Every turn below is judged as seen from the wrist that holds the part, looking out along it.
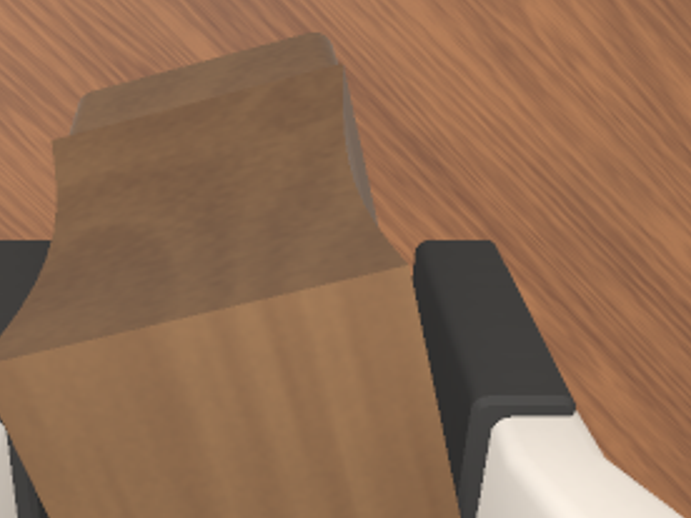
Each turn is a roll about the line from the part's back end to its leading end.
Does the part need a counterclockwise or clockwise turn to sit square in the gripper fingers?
Clockwise
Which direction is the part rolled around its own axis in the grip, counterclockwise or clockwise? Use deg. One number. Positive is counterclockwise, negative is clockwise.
+15
